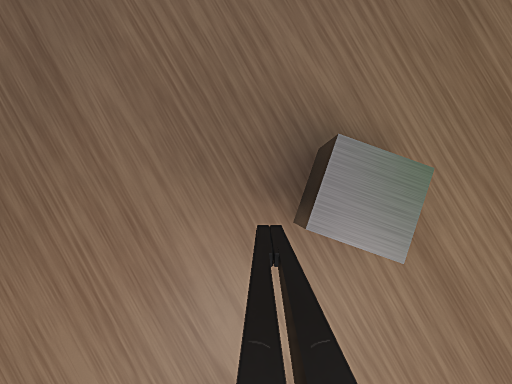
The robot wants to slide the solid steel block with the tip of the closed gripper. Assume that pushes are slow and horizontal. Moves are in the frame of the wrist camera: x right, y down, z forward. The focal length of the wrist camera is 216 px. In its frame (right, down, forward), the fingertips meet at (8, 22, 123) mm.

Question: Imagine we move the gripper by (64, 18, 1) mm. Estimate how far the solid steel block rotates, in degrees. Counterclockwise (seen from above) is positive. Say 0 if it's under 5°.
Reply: 0
